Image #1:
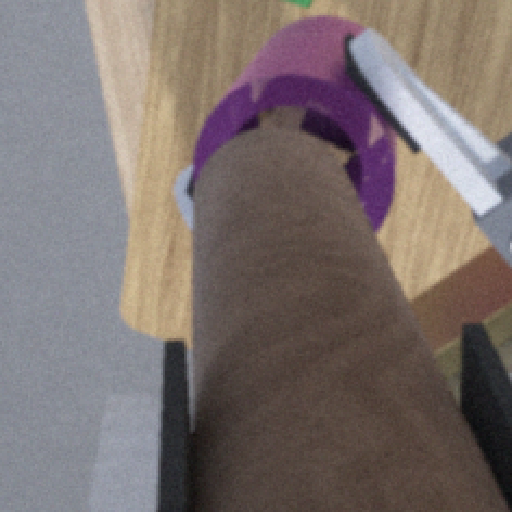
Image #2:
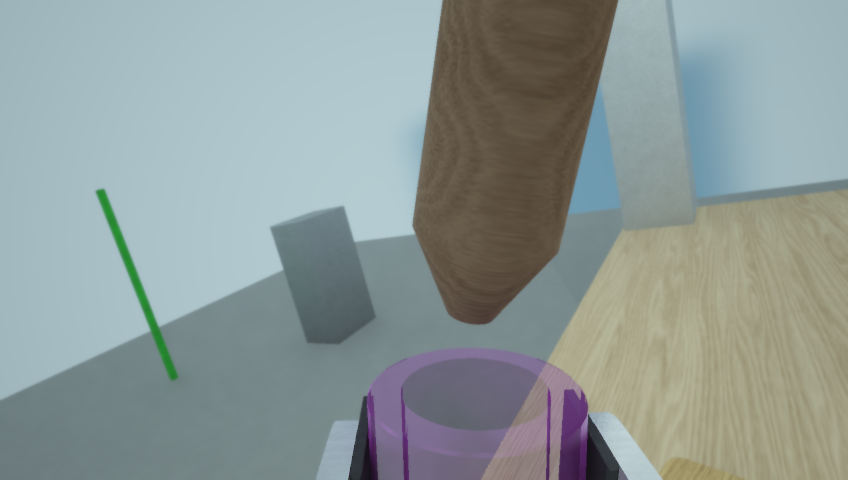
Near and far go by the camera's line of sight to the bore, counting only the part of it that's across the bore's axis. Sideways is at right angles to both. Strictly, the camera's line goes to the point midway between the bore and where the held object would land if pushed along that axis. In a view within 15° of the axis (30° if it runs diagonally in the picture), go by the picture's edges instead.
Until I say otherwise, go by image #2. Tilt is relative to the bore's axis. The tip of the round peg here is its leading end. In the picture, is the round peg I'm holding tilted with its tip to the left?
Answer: Yes
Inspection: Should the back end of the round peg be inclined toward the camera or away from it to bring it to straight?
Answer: The back end should be inclined 7° away from the camera.
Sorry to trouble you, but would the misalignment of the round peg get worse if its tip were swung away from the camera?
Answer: Yes
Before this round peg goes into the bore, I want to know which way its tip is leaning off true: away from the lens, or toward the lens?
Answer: Away from the lens
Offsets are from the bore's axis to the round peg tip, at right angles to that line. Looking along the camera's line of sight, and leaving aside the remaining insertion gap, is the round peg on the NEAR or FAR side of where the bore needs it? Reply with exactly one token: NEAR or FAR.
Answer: FAR
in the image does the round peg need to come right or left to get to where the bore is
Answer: right
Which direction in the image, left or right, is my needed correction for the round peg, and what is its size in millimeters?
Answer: Right, 1 mm
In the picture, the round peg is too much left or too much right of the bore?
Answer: Too much left
